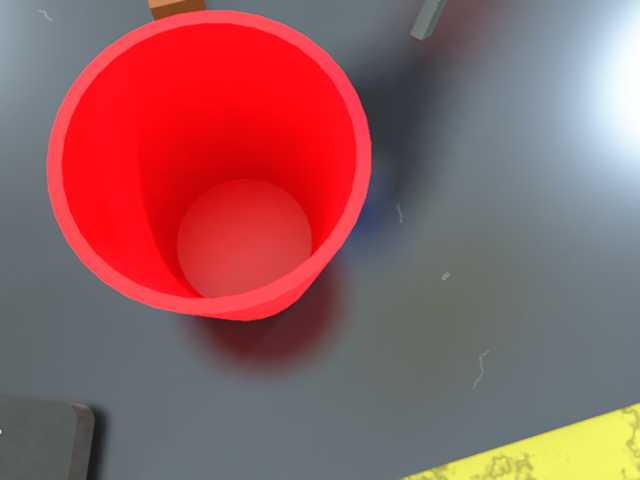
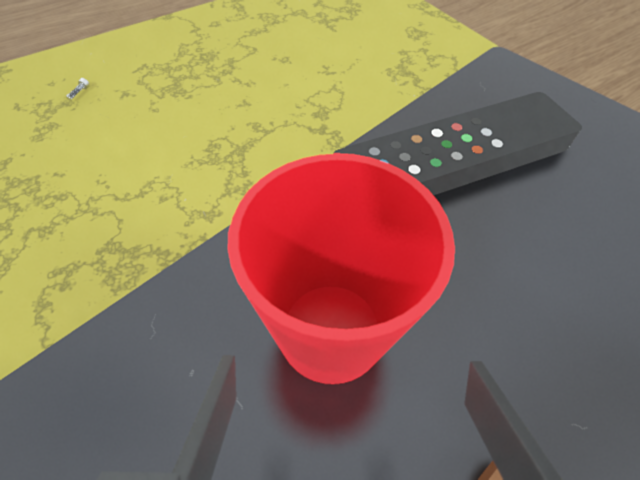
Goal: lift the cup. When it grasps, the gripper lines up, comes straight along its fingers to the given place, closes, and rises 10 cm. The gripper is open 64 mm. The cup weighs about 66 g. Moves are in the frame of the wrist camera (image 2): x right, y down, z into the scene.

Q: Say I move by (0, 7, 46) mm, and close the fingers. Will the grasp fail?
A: Yes

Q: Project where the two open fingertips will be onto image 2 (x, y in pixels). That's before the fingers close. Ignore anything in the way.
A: (261, 355) and (424, 358)

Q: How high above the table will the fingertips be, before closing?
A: 50 mm
